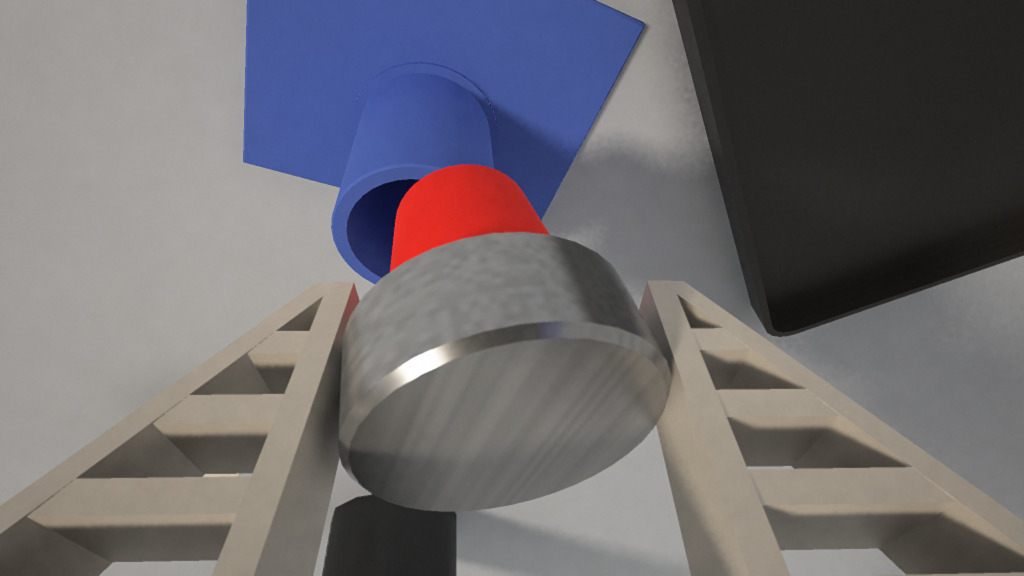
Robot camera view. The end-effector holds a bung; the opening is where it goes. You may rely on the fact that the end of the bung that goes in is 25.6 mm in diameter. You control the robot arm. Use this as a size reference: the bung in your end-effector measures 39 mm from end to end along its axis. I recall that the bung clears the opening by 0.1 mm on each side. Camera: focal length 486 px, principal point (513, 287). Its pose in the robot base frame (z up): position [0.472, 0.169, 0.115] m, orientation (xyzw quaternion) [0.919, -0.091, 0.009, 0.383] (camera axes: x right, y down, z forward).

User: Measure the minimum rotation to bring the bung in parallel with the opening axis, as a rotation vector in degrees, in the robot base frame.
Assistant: [-1, -7, 0]
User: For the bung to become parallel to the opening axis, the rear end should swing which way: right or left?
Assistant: left
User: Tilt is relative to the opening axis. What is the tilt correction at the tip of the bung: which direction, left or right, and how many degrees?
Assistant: Right, 7°
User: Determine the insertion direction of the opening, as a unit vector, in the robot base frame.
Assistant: [0.00, 0.00, -1.00]
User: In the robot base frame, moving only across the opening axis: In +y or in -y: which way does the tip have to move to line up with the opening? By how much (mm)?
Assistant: 8.2 mm -y
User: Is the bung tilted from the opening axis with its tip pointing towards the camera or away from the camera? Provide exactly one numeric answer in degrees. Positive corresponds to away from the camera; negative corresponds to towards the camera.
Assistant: 1
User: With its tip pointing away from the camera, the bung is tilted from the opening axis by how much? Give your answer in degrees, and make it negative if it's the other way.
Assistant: 1
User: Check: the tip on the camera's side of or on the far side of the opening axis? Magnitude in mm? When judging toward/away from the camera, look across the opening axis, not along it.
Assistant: 10.9 mm to the camera's side
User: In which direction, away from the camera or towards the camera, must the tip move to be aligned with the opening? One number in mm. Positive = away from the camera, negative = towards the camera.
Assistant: 10.9
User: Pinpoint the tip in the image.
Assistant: (464, 224)
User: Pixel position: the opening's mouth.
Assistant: (418, 238)
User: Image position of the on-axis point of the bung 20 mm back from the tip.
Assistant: (485, 313)
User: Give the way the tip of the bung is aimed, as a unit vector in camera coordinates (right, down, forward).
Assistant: [-0.21, -0.69, 0.69]
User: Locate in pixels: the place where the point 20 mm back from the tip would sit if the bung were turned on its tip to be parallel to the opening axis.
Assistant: (466, 316)
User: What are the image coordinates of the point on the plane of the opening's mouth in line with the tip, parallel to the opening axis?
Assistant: (463, 192)
